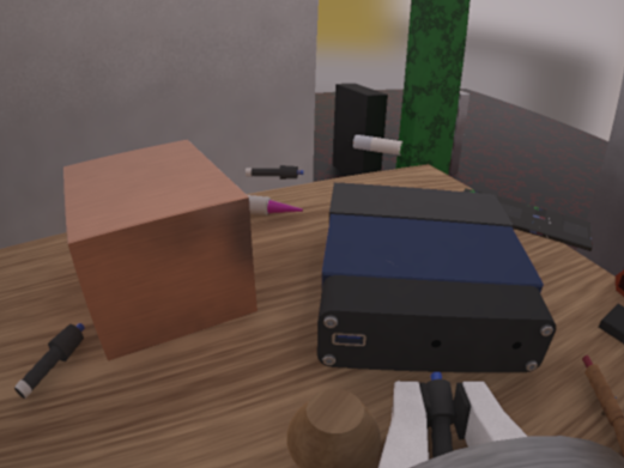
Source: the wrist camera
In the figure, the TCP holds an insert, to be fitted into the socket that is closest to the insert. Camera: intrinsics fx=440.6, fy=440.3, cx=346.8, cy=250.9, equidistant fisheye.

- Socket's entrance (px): [436, 343]
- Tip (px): [436, 374]
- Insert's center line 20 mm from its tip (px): [440, 419]
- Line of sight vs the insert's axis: 58°
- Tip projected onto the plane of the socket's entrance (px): [431, 344]
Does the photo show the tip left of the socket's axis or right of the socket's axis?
Left
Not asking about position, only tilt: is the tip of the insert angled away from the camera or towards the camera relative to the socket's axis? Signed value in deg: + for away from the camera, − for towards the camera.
-10
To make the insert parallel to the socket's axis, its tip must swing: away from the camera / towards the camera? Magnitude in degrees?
10° away
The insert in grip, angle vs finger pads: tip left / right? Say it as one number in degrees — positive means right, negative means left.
0
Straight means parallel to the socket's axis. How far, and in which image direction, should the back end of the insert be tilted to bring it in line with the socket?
3° to the right
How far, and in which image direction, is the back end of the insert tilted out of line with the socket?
3° to the left
